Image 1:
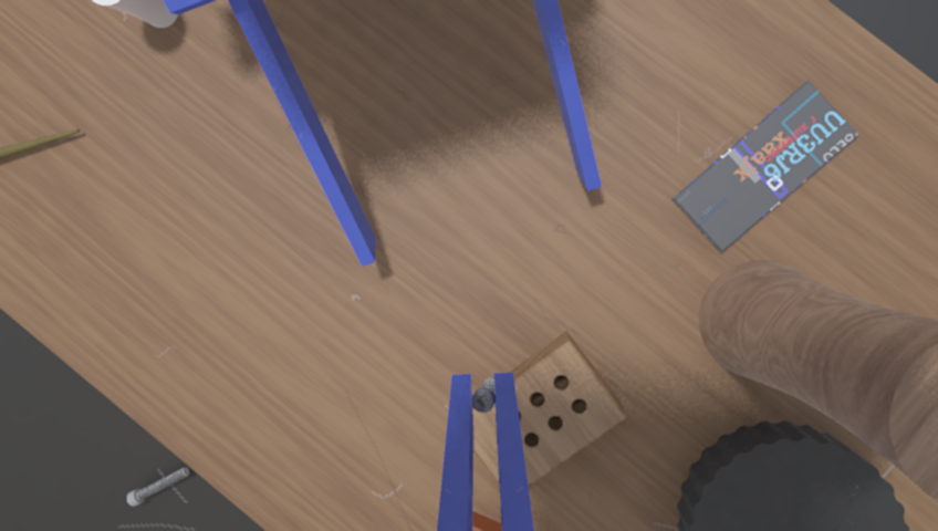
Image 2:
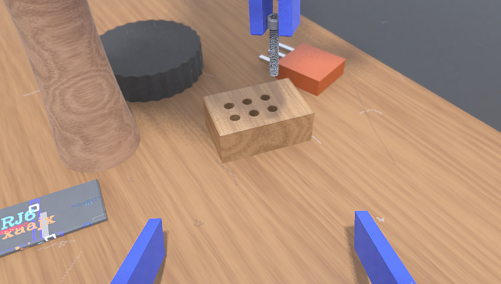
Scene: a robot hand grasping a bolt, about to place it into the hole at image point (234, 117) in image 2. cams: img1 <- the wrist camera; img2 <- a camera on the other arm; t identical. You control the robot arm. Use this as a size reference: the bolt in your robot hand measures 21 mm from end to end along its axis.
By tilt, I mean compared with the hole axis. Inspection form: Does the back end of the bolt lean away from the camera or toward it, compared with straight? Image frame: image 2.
The back end leans 5° toward the camera.
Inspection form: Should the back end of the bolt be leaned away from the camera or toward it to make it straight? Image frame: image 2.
The back end should be leaned 5° away from the camera.
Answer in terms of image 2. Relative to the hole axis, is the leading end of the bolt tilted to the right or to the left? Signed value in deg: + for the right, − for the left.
1
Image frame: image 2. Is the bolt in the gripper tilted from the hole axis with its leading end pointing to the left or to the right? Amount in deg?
Right, 1°
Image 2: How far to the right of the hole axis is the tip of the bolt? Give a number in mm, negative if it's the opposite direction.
14
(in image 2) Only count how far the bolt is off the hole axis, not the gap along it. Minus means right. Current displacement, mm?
-14 mm
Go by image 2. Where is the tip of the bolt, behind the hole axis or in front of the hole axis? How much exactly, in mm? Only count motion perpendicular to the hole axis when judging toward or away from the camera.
In front, 12 mm
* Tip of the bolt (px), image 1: (490, 384)
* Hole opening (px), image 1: (561, 382)
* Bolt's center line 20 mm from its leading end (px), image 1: (483, 400)
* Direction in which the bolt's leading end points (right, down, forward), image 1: [0.11, 0.03, 0.99]
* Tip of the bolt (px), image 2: (274, 73)
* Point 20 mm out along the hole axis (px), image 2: (232, 75)
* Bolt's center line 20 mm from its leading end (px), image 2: (274, 20)
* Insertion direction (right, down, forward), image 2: [0.01, 0.73, 0.69]
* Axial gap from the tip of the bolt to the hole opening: 28 mm
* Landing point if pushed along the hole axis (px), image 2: (272, 136)
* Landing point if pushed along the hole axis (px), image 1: (498, 357)
